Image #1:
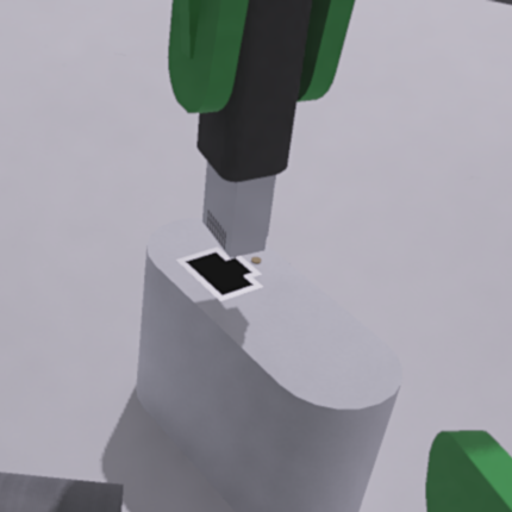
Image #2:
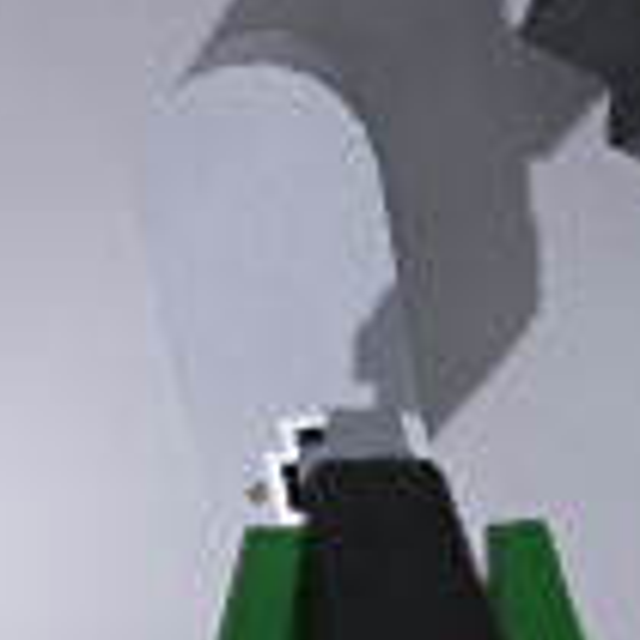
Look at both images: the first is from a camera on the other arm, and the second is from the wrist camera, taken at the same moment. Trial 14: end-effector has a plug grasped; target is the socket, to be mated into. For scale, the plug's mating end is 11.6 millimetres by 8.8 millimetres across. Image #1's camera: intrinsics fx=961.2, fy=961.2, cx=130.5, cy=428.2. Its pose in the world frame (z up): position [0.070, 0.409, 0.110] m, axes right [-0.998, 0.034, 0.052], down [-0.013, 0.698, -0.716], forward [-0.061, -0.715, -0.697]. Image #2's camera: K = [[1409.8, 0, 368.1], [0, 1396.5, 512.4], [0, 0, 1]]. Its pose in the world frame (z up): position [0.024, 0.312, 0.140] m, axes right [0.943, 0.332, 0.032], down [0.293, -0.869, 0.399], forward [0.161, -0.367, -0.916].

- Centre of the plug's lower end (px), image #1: [232, 236]
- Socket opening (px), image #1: [219, 273]
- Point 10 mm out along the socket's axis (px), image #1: [225, 227]
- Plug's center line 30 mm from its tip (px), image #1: [250, 69]
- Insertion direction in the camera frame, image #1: [-0.05, 0.72, 0.70]
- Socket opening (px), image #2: [340, 478]
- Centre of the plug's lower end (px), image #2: [361, 466]
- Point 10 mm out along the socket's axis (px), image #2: [342, 517]
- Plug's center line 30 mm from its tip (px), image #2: [390, 612]
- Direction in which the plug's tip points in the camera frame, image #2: [-0.08, -0.39, 0.92]
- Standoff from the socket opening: 0.012 m
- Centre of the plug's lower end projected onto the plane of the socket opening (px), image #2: [357, 422]
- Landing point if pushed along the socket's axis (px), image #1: [224, 293]
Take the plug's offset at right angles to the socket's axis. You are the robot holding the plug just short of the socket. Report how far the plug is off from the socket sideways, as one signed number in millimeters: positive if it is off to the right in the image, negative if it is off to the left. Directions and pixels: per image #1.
+2 mm
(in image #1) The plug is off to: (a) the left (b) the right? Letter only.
b
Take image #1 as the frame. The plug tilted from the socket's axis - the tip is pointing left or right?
Right
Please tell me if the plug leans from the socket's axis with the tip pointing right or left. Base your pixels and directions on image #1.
Right
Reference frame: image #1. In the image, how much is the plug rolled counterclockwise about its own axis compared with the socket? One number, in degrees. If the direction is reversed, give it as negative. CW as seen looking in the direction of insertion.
-11
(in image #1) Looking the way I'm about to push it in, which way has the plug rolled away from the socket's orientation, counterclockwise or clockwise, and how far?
Clockwise, 11°.
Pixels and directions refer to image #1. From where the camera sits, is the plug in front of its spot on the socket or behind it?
in front
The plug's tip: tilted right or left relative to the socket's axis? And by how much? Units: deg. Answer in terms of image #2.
Left, 3°
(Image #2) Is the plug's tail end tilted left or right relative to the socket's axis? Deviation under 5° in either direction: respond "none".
none
